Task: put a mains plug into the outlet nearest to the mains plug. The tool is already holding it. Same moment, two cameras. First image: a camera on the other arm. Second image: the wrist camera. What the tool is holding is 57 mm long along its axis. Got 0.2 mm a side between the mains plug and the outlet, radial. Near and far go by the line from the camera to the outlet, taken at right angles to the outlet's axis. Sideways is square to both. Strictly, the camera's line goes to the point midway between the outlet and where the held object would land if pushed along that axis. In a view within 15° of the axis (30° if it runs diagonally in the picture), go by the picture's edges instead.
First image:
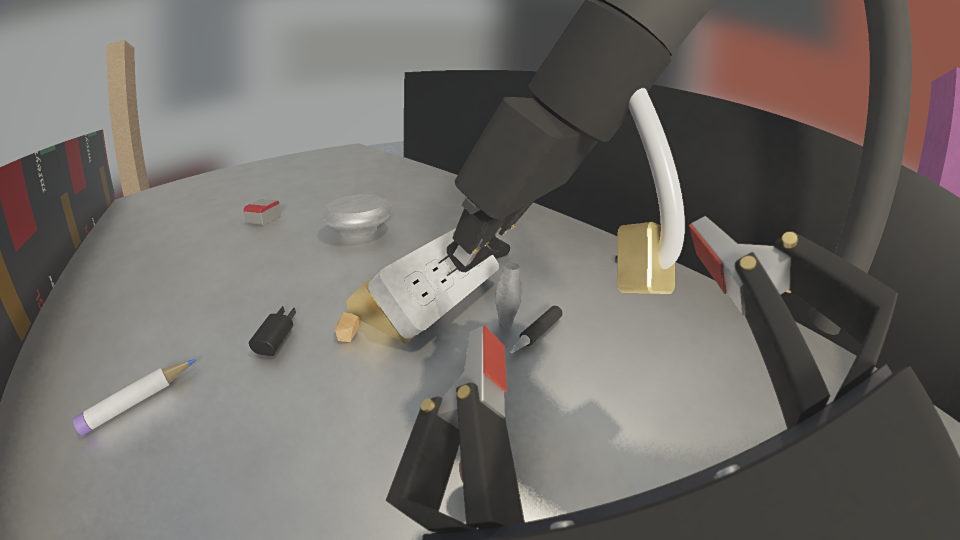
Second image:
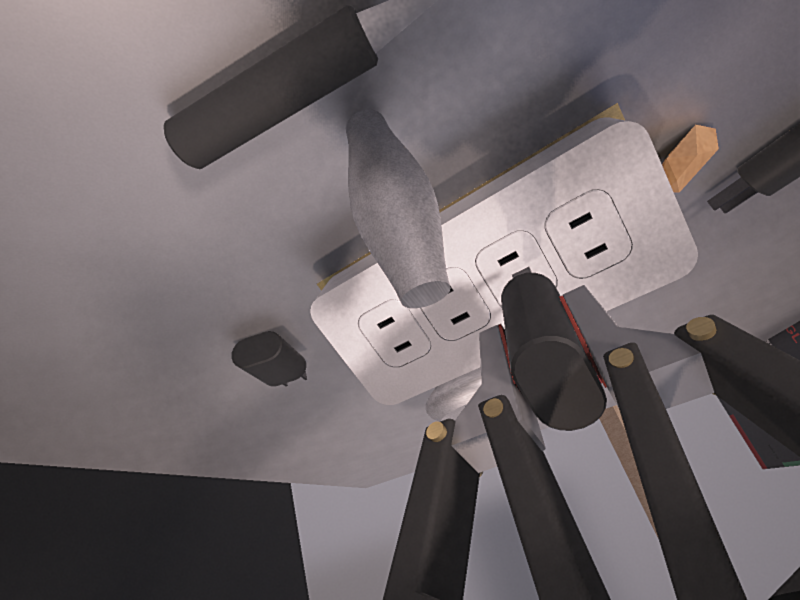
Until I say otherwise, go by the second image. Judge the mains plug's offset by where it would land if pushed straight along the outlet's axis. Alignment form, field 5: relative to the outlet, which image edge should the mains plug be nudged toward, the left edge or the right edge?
Left edge
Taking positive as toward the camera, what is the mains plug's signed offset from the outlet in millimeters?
-1.3 mm
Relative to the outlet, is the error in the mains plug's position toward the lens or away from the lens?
Away from the lens
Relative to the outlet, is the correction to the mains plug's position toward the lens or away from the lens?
Toward the lens
